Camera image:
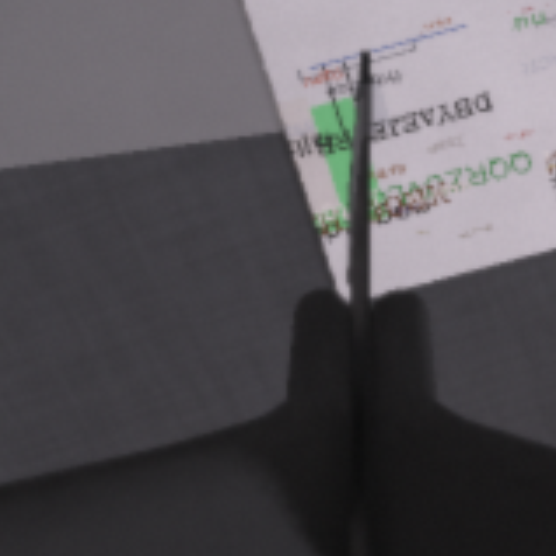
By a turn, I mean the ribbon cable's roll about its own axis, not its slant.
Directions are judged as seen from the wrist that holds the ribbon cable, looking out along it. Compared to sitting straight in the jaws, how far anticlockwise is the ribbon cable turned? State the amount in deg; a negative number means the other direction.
-4

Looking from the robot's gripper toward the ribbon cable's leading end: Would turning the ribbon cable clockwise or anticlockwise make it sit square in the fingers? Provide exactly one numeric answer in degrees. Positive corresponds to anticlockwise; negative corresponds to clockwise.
4

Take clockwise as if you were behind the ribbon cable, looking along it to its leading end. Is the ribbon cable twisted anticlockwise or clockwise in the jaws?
clockwise
